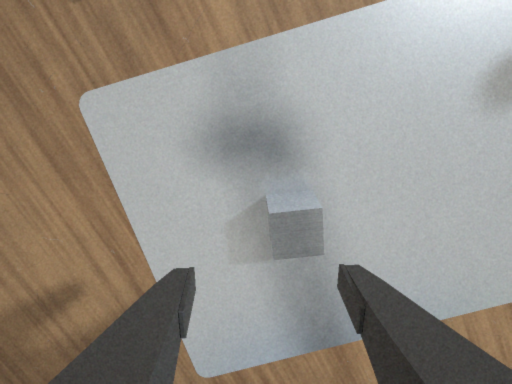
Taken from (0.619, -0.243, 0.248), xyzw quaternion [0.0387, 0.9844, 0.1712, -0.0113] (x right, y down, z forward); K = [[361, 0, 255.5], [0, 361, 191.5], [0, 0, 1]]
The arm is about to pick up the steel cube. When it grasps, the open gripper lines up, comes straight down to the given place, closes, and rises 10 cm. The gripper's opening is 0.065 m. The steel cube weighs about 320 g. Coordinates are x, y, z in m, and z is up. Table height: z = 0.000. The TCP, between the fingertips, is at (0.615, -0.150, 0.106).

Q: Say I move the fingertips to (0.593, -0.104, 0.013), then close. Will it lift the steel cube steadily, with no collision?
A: No

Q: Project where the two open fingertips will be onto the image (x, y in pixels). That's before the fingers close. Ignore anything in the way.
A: (248, 258) and (335, 256)
